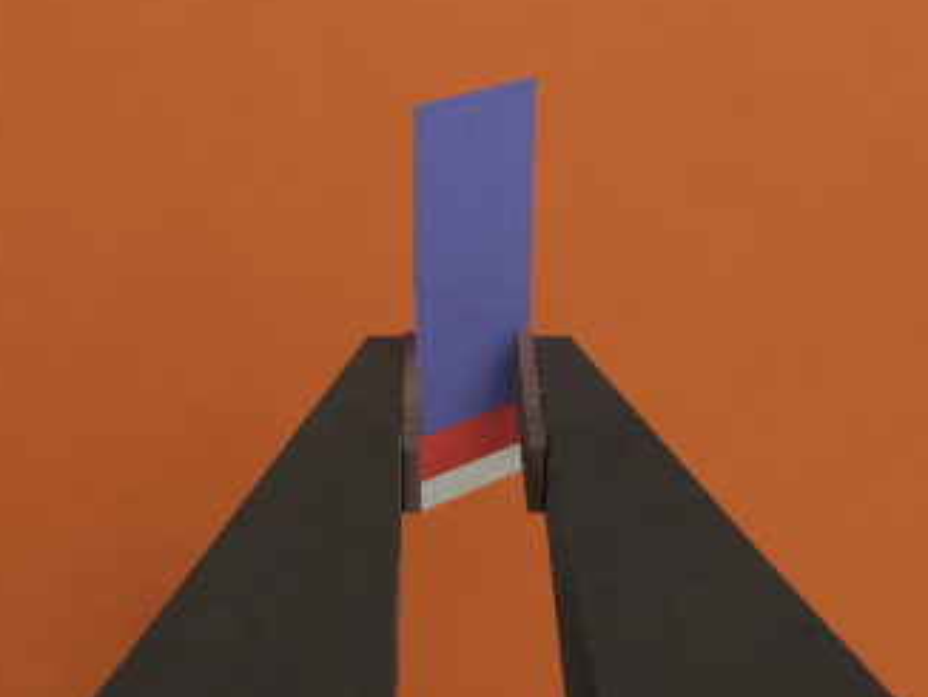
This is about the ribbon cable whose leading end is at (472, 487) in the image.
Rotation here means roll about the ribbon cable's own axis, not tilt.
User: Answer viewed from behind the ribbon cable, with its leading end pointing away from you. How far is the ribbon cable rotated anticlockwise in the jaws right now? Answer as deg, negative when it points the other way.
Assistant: 32
